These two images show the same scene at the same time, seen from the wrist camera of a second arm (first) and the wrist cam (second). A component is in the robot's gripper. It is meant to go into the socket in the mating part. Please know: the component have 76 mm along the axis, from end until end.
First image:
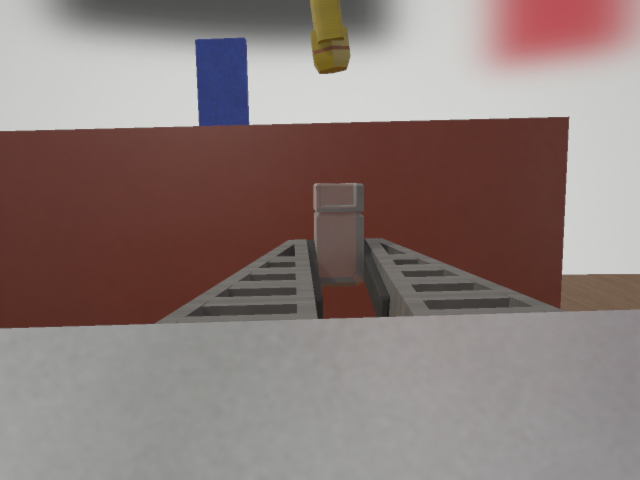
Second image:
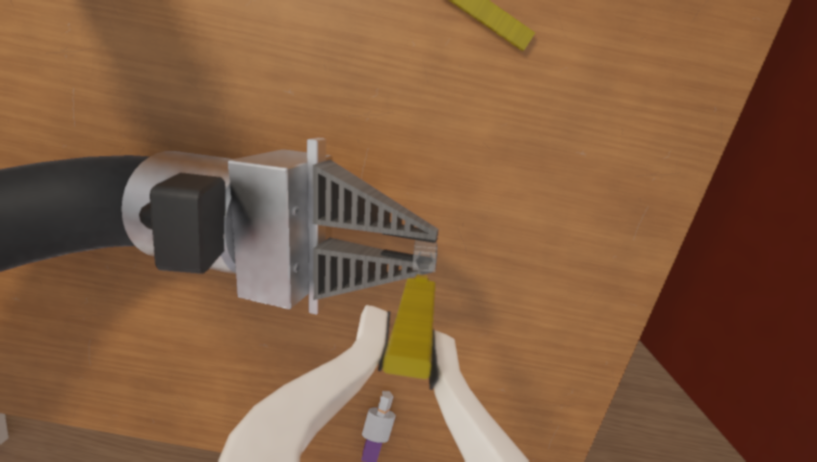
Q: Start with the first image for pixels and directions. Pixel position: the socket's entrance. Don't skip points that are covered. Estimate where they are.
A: (337, 183)

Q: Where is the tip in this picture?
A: (333, 70)

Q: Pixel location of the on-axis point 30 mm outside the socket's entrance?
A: (336, 52)

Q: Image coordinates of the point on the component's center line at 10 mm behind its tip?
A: (327, 24)

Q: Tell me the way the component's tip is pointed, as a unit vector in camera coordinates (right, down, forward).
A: [0.14, 0.97, 0.18]

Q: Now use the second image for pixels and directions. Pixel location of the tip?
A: (421, 281)

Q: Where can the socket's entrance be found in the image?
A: (424, 262)

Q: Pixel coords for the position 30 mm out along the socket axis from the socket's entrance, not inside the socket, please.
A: (423, 288)

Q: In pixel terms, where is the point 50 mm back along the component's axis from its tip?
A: (413, 327)

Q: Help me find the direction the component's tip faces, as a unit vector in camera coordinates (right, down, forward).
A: [0.08, -0.19, 0.98]

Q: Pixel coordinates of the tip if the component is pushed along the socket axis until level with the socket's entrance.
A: (422, 260)

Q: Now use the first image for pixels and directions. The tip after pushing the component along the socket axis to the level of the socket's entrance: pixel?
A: (333, 183)

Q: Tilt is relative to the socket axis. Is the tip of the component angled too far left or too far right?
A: Too far right

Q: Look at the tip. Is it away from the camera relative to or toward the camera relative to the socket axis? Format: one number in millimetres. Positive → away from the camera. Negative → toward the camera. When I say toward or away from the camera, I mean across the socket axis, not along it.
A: -1.3

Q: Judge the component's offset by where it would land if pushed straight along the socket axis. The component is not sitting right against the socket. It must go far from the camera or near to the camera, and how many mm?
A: Far from the camera, by 1.3 mm.

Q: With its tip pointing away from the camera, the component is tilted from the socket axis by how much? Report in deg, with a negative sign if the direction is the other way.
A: 3

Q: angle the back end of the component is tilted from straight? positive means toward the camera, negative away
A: +3°
